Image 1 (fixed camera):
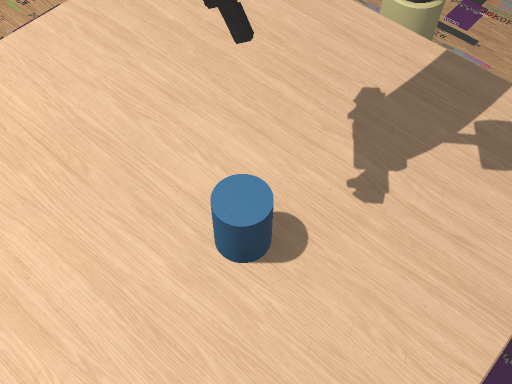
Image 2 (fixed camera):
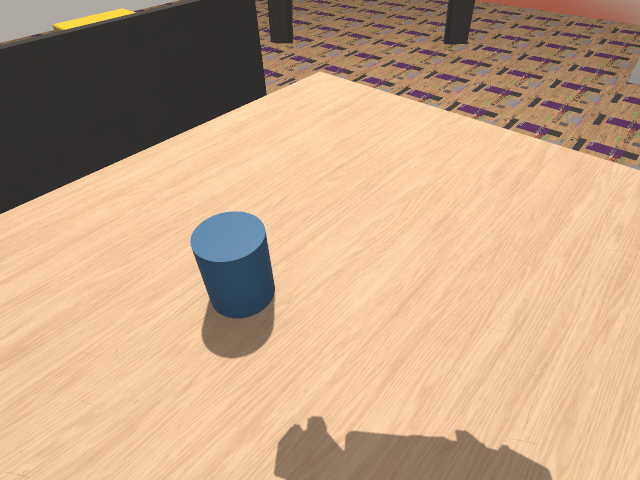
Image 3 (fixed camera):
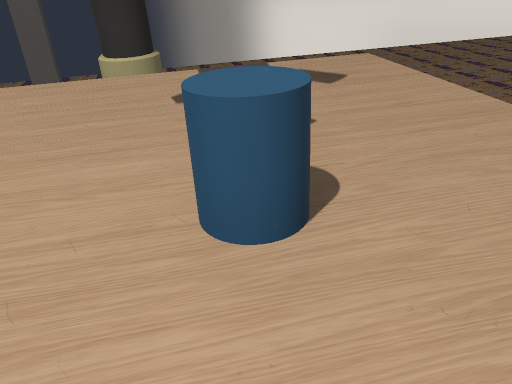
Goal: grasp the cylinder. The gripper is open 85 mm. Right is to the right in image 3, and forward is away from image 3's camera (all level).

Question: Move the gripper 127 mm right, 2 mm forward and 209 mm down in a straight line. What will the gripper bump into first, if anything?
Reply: Nothing
